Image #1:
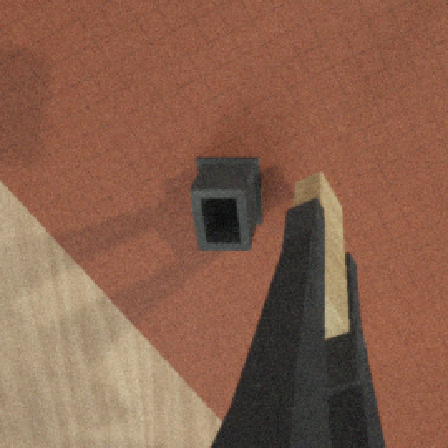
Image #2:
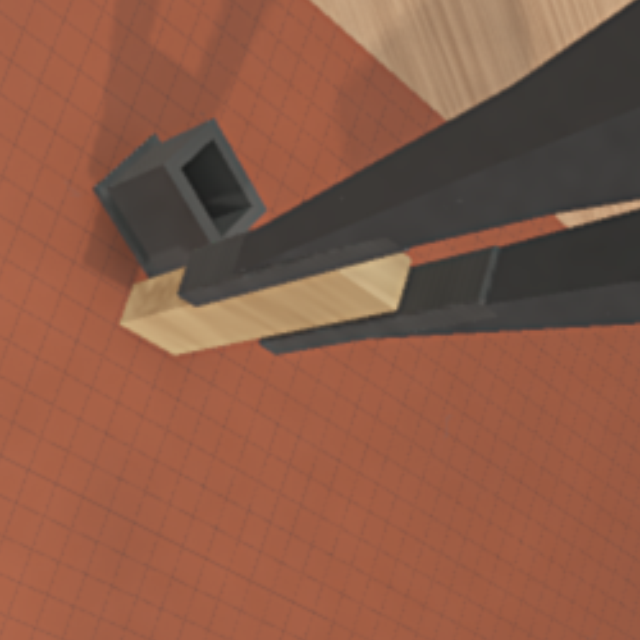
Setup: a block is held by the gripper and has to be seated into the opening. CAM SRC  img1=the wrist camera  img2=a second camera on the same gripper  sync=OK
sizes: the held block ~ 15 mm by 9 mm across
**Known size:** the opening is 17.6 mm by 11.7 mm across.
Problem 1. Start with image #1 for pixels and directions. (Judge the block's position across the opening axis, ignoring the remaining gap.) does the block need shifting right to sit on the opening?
no
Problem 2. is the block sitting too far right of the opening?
yes
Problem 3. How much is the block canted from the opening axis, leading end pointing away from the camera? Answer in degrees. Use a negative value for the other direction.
-2
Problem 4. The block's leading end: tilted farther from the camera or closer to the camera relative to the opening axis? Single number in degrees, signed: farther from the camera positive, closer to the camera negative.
-2
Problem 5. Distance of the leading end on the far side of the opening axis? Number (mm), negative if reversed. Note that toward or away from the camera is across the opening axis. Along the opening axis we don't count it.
-17.7
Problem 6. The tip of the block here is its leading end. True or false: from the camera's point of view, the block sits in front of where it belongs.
True
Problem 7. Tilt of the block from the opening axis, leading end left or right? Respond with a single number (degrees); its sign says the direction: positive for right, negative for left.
0
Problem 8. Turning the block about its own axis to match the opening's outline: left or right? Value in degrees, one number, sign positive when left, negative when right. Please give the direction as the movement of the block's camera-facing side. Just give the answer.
-27
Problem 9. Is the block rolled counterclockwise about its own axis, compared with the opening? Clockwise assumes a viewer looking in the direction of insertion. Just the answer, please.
Yes
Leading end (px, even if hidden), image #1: [319, 193]
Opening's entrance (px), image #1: [221, 221]
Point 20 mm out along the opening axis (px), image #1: [208, 258]
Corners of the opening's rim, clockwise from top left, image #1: [200, 198], [236, 198], [240, 242], [206, 242]
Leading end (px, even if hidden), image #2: [151, 320]
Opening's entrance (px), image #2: [217, 187]
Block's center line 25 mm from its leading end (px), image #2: [239, 297]
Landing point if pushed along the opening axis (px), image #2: [150, 321]
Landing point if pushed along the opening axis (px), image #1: [319, 192]
